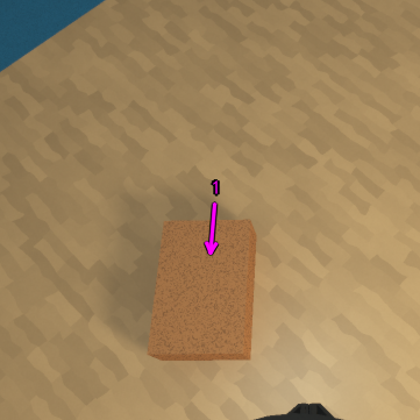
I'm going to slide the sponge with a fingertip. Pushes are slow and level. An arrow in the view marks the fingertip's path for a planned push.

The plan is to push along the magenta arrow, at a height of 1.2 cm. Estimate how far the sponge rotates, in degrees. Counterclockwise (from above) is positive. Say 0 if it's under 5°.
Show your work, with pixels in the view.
The push goes from [214, 204] to [210, 252].
In the view, it goes mostly down.
The center of mass is at [206, 289].
The push's line passes through the center of mass.
Pushing down, through the center of mass, slides it with almost no turn.
Answer: 0
